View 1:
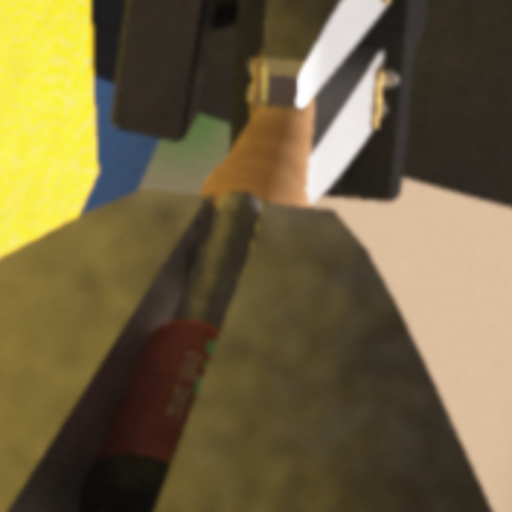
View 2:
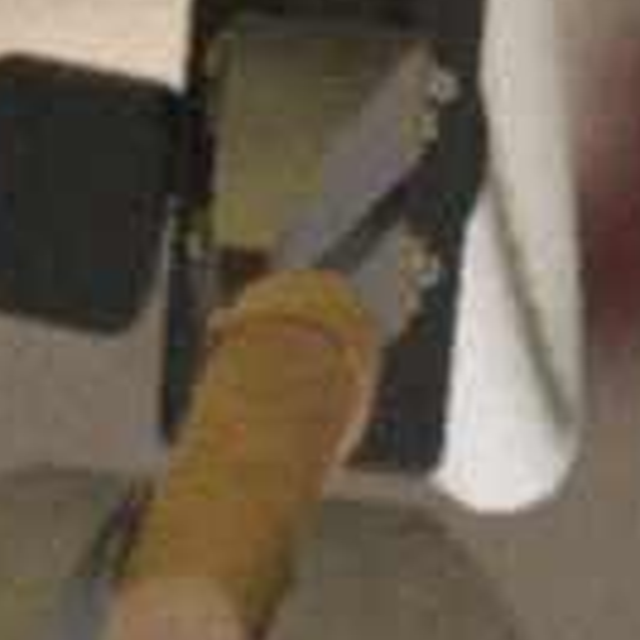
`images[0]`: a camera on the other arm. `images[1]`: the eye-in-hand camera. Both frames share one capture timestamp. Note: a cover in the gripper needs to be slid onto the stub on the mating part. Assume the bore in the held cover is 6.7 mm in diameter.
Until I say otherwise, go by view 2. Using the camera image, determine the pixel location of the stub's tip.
(228, 337)
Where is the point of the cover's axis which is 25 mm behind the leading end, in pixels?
(275, 410)
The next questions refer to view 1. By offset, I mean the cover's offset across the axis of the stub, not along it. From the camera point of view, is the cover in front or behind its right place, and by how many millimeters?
Behind, 7.9 mm
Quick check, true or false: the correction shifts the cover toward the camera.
True
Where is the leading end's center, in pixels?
(236, 262)
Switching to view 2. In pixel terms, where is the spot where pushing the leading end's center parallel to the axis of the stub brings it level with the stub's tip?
(302, 343)
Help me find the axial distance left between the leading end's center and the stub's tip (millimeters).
0.3
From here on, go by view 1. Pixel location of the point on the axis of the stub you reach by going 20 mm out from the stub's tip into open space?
(257, 162)
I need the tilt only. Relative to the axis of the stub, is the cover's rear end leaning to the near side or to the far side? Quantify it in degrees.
1° to the near side
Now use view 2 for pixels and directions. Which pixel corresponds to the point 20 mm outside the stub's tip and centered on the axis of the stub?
(203, 385)
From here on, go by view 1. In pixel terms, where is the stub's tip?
(241, 208)
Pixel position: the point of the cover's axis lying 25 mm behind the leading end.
(258, 197)
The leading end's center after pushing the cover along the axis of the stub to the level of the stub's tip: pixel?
(236, 263)
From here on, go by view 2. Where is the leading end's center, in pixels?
(302, 344)
